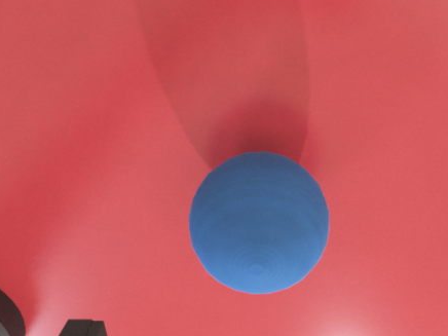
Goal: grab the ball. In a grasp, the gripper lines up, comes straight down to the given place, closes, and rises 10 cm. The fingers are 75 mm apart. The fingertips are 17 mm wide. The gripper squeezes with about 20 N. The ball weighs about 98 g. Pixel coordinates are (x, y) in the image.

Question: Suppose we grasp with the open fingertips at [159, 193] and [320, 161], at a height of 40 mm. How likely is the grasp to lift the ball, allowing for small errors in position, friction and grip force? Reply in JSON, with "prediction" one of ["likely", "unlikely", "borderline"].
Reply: {"prediction": "unlikely"}
